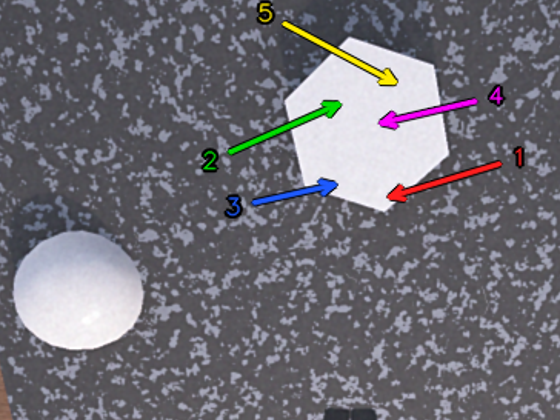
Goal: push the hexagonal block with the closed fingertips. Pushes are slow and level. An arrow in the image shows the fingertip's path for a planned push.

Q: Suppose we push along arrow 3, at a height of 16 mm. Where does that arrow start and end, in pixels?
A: From (254, 202) to (333, 184)

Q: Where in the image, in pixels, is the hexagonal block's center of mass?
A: (366, 128)

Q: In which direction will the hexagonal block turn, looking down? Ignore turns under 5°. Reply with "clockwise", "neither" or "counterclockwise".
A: counterclockwise
